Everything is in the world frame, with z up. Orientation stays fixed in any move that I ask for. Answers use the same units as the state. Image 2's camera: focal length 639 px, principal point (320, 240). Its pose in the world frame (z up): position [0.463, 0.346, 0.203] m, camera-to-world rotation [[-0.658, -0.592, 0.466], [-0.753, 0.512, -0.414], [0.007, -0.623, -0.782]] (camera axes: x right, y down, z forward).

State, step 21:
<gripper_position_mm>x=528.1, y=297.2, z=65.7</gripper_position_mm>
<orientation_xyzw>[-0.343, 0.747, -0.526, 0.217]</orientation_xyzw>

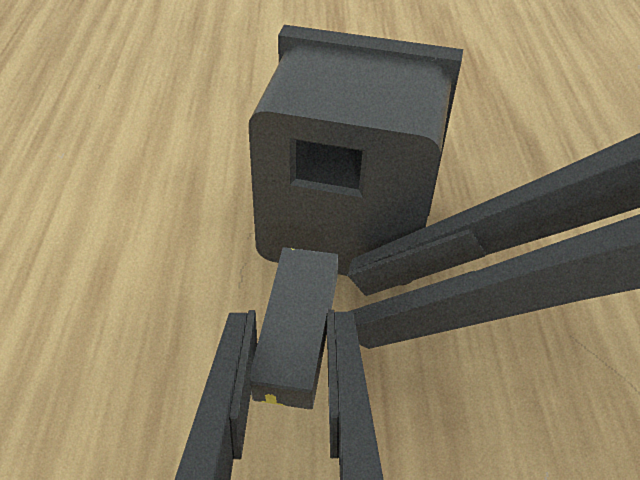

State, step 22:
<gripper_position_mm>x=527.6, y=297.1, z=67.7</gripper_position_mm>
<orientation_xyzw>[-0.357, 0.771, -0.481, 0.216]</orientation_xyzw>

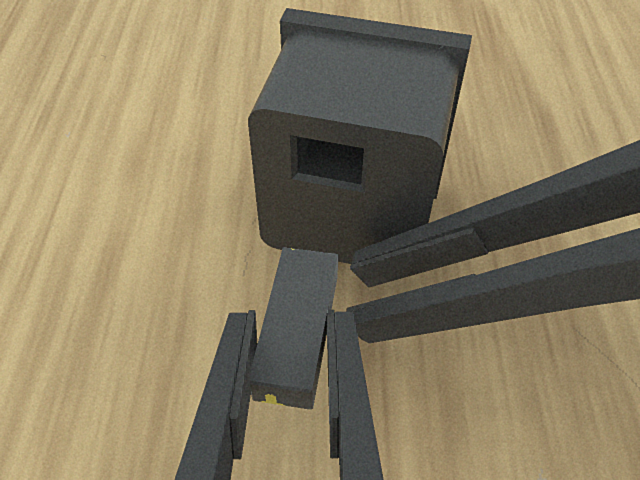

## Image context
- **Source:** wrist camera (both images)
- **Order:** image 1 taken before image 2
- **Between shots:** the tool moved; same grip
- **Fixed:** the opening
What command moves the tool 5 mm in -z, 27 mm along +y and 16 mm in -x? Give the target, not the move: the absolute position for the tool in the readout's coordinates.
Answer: x=511.6, y=324.1, z=62.7
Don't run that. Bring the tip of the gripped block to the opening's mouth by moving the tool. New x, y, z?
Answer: x=542.8, y=277.7, z=78.9
